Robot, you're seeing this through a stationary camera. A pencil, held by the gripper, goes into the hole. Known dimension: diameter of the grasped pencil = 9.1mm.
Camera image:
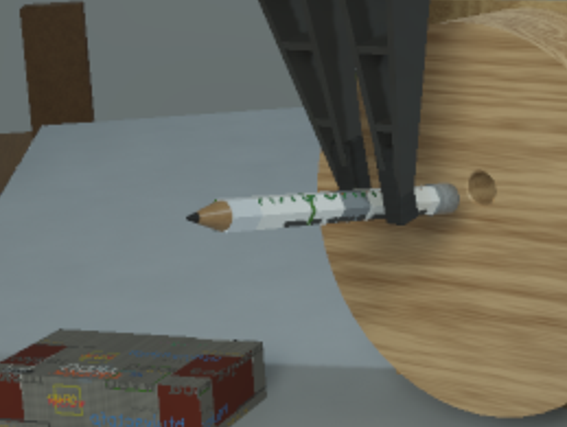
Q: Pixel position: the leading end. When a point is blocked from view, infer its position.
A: (449, 198)
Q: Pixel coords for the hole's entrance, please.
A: (480, 188)
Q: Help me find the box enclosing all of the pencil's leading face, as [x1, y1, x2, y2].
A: [439, 186, 458, 210]
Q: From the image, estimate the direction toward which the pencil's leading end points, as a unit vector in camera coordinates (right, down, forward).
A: [0.59, -0.02, 0.81]
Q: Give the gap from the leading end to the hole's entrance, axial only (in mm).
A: 14.8 mm
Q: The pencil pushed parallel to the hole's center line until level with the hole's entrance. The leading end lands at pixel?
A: (478, 188)
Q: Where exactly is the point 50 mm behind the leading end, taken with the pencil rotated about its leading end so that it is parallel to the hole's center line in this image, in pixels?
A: (338, 236)
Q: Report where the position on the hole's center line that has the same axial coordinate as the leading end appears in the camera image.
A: (451, 198)
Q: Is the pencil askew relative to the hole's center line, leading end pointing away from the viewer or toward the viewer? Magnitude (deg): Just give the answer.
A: Away, 3 degrees
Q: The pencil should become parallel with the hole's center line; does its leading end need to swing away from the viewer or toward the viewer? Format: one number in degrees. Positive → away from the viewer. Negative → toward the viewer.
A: -3
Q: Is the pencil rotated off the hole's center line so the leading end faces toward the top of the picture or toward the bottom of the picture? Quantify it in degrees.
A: Down, 9 degrees
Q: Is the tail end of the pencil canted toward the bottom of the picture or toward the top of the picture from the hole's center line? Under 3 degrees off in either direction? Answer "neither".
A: Up
